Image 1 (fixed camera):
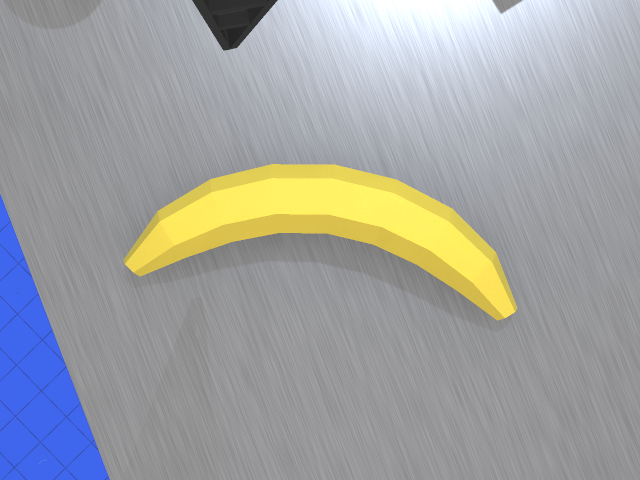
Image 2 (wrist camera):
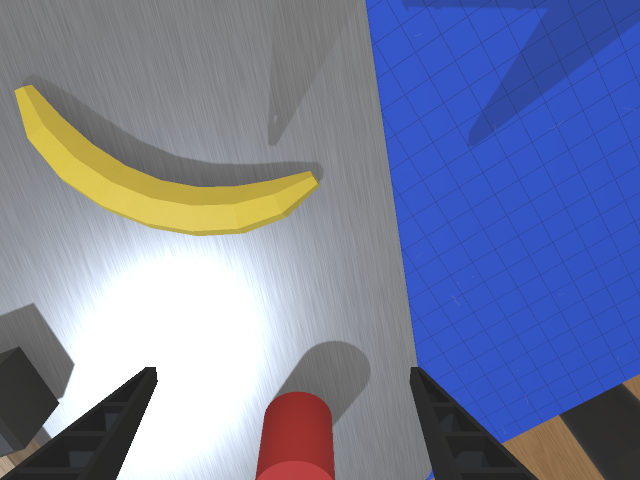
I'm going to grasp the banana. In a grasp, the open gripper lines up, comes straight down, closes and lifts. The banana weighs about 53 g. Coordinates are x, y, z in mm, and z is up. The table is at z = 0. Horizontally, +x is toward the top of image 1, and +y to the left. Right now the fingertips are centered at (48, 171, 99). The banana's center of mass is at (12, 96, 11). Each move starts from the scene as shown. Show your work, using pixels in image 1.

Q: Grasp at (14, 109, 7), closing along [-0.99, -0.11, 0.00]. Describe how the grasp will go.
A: Open fingertips: (283, 98) and (309, 336)
Their height above the table: 7 mm
Way in: clear.
The fingers overlap it by 16 mm from their tips.
Width at the pads: 27 mm
Once gripped, the pads press on it head-on.
Weight: about 53 g
Center of mass: (328, 221), 15 mm horizontally from the middle of where it's gripped
The pads can hold that.
Answer: It's held firmly, and lifts cleanly.

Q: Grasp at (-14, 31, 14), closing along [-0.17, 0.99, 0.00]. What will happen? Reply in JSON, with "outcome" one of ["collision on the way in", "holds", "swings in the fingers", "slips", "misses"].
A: Open fingertips: (380, 311) and (623, 268)
Their height above the table: 14 mm
Way in: clear.
The fingers overlap it by 3 mm from their tips.
They meet a corner or a slope.
That's too steep for friction to hold.
Answer: {"outcome": "slips"}

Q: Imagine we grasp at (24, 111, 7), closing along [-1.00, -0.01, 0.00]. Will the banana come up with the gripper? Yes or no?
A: Open fingertips: (290, 72) and (292, 312)
Their height above the table: 7 mm
Way in: clear.
The fingers overlap it by 16 mm from their tips.
Width at the pads: 26 mm
Once gripped, the pads press on it head-on.
Weight: about 53 g
Center of mass: (328, 221), 17 mm horizontally from the middle of where it's gripped
The pads can hold that.
Answer: Yes

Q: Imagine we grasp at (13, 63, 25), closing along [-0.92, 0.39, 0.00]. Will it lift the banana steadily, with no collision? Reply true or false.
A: Open fingertips: (370, 334) and (470, 99)
Their height above the table: 25 mm
Way in: clear.
Between the pads: nothing. They close 3 mm short of it.
Answer: false
